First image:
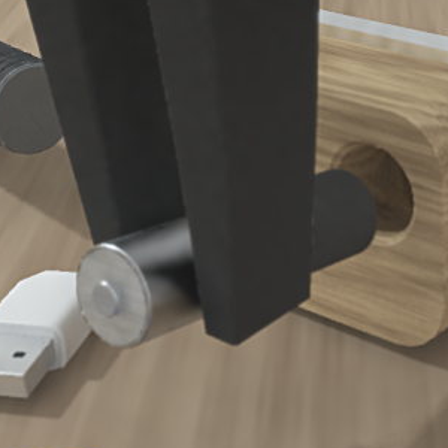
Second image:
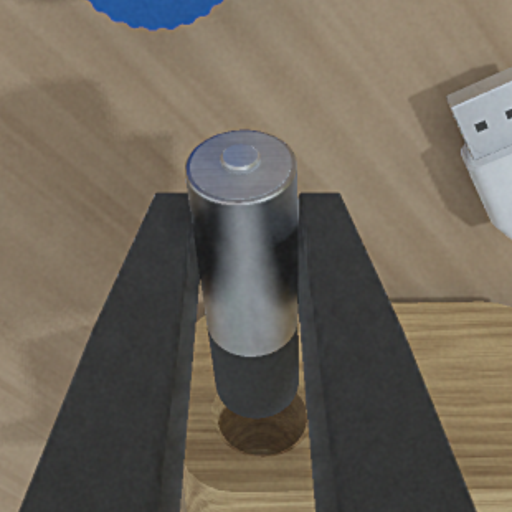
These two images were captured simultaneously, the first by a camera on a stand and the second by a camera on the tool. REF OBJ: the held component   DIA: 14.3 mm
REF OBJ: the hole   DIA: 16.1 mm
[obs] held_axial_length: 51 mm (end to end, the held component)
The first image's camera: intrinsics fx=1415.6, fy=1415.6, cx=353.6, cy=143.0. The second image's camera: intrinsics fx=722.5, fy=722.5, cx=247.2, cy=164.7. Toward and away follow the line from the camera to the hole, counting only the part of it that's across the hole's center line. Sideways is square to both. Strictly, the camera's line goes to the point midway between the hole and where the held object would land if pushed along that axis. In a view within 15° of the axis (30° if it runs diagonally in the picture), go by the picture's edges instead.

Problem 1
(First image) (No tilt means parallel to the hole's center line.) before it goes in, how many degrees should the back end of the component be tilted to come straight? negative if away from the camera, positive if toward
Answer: -6°

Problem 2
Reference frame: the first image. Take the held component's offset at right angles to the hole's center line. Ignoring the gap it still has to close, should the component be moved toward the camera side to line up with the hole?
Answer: No

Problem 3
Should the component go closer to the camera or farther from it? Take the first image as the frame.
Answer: Farther

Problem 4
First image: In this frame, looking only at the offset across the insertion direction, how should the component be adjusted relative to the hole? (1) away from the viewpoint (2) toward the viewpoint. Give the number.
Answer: 1

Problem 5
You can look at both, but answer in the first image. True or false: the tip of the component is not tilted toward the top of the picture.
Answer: True

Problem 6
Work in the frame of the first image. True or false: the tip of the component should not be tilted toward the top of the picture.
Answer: False

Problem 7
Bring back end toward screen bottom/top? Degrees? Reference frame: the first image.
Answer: Toward screen bottom, 5°
